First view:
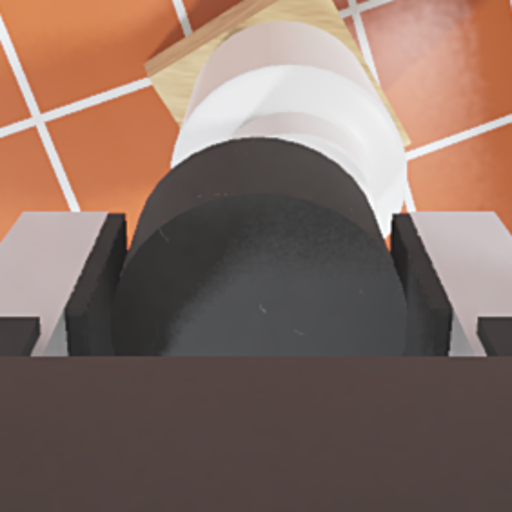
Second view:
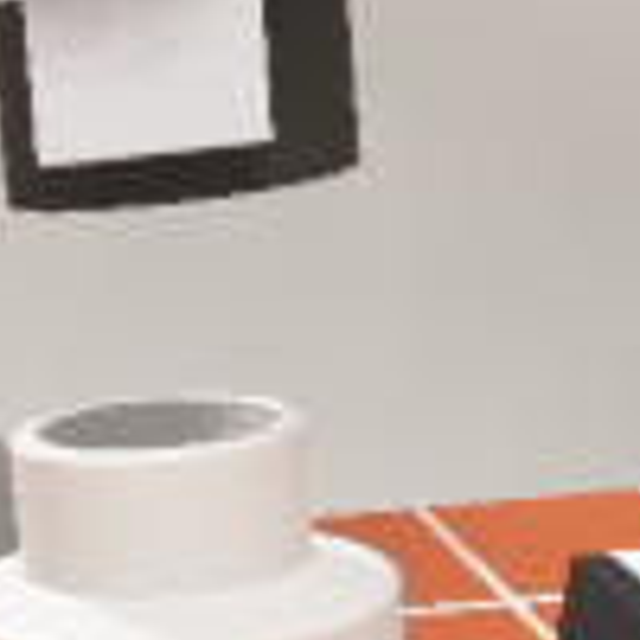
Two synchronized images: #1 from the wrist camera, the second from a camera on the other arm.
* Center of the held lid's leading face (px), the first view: [257, 252]
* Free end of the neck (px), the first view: [292, 215]
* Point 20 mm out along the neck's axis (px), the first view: [298, 270]
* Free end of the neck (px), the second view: [153, 423]
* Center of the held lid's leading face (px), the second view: [179, 184]
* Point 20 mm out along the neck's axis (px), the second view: [136, 223]
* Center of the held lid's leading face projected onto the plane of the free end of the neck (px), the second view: [197, 408]
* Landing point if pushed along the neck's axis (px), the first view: [257, 192]
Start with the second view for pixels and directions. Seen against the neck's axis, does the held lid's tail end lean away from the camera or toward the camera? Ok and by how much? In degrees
Toward, 1 degree
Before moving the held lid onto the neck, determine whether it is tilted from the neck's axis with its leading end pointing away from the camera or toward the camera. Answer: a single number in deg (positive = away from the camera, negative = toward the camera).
1
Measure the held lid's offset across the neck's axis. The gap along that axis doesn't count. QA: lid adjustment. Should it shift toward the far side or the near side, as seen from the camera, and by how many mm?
Near side, 6 mm
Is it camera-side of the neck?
No.
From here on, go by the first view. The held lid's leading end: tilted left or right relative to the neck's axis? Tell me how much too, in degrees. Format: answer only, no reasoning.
Left, 1 degree
